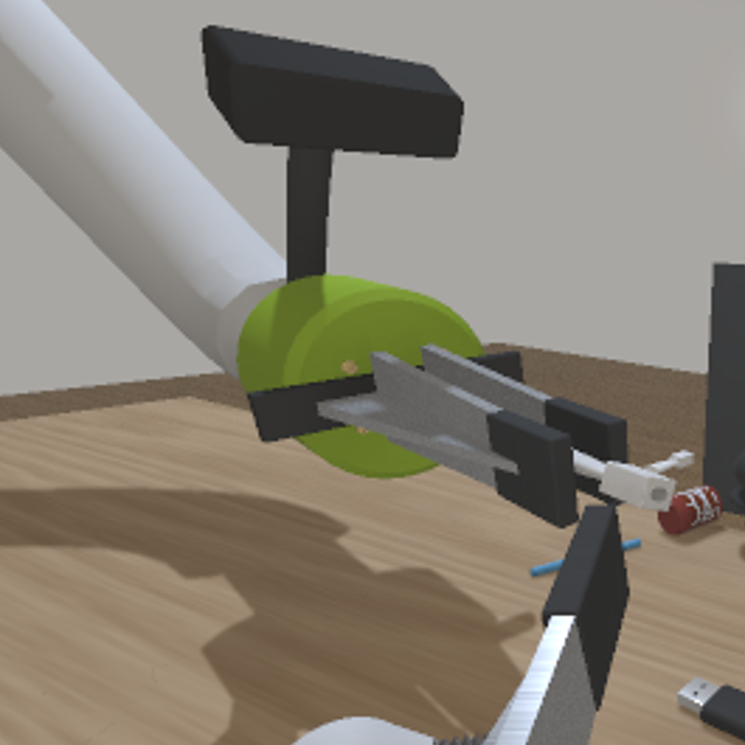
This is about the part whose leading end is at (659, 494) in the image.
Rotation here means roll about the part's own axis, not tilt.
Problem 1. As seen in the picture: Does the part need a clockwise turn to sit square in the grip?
No

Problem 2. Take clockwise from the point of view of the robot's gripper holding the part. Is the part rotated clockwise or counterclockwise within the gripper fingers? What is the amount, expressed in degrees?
25° counterclockwise

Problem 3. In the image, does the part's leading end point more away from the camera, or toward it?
Toward

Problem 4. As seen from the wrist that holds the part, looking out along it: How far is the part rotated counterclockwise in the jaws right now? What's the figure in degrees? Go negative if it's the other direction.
25
